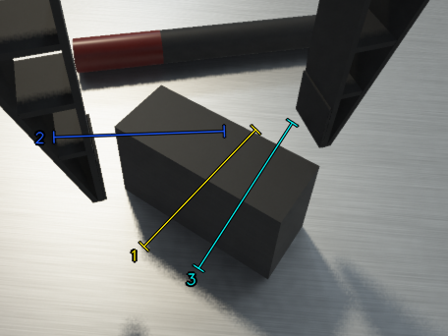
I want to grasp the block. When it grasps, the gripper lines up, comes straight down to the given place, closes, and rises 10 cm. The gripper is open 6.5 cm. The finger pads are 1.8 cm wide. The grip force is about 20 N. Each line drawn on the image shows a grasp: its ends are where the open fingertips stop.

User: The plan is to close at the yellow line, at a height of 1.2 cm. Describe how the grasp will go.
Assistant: It's held firmly, and lifts cleanly.
